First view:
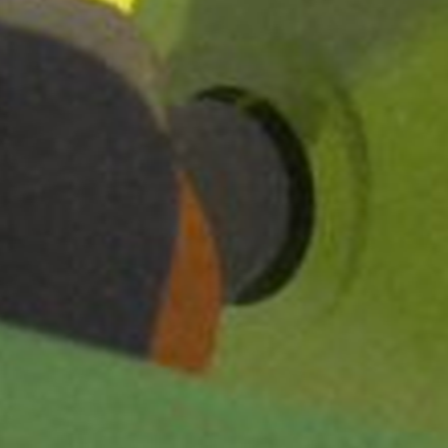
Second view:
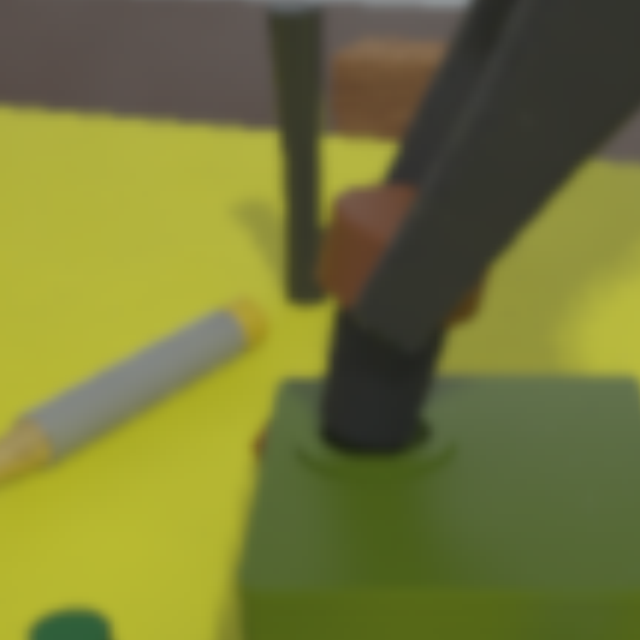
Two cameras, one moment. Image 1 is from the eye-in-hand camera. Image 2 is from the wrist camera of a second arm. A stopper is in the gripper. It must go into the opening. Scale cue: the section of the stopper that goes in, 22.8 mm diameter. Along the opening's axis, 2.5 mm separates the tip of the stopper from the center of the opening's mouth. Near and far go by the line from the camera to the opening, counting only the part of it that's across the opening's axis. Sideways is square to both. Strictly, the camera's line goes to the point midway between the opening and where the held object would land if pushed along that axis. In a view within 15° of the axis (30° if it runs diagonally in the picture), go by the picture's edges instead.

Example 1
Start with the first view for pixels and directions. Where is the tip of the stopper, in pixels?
x=204, y=193
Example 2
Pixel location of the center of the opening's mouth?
x=228, y=194
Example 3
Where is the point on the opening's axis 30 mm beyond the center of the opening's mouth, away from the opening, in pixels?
x=25, y=245
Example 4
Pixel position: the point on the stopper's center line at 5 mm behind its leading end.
x=182, y=206
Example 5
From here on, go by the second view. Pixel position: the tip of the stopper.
x=367, y=421
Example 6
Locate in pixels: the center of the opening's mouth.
x=374, y=432
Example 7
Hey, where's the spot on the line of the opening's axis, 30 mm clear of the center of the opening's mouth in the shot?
x=372, y=289
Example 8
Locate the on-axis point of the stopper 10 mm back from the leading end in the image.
x=378, y=376
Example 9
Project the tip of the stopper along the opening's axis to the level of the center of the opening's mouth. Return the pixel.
x=367, y=432
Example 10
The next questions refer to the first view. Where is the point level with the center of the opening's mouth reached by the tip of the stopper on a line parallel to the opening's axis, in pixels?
x=218, y=190
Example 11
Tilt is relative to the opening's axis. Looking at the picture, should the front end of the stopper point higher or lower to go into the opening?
lower
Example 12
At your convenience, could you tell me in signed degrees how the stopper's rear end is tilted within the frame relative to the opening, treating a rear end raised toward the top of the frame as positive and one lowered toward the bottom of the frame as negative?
-8.4°
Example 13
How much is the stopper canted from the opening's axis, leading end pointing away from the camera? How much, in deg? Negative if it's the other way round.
10.5
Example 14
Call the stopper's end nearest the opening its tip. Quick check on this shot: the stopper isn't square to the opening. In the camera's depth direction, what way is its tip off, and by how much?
Away from the camera, 10.5°
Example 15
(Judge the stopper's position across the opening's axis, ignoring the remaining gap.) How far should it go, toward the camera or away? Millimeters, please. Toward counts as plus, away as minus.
+1.3 mm
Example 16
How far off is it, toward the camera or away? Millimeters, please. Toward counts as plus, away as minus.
-1.3 mm
